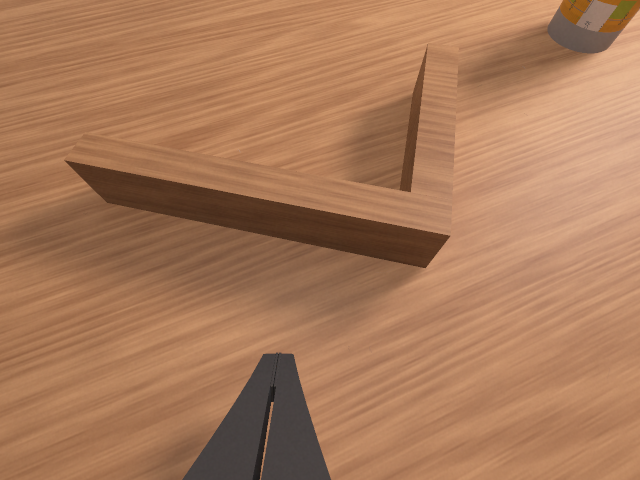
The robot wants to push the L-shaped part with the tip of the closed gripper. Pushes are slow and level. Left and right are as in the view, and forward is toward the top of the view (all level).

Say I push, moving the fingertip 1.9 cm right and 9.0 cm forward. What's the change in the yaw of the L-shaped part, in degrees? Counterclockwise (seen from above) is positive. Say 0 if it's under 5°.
0
